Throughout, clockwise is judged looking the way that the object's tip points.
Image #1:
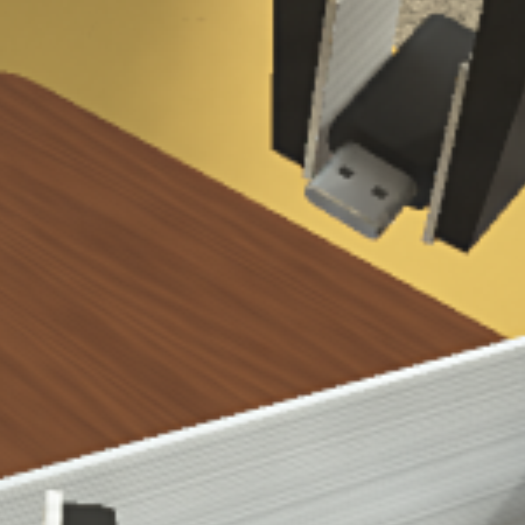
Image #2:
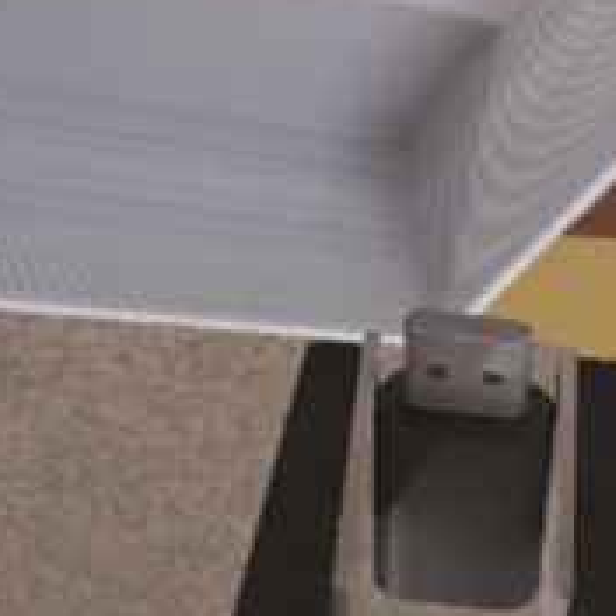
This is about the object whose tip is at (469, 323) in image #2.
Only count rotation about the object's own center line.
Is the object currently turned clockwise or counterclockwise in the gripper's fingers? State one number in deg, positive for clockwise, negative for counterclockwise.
-6
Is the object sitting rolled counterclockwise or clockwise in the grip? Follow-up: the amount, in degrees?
6° counterclockwise
